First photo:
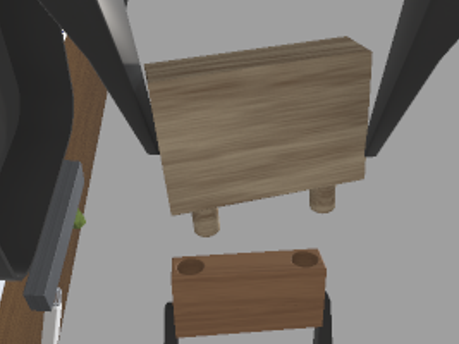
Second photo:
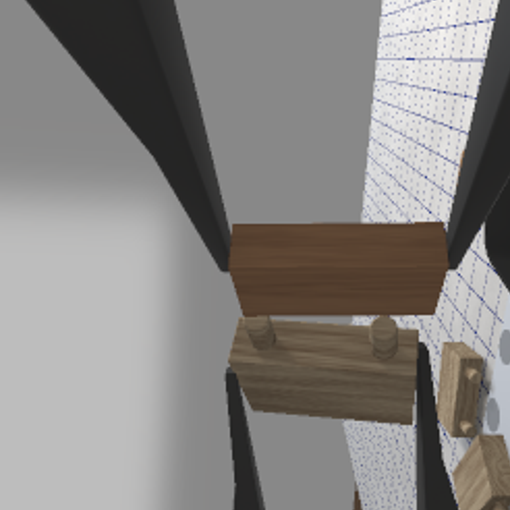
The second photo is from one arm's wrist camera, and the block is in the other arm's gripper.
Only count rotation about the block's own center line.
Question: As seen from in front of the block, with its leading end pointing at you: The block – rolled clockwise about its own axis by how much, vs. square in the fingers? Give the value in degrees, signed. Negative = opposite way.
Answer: 15

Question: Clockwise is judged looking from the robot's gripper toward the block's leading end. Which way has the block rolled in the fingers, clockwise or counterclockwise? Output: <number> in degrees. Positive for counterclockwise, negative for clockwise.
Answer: 15
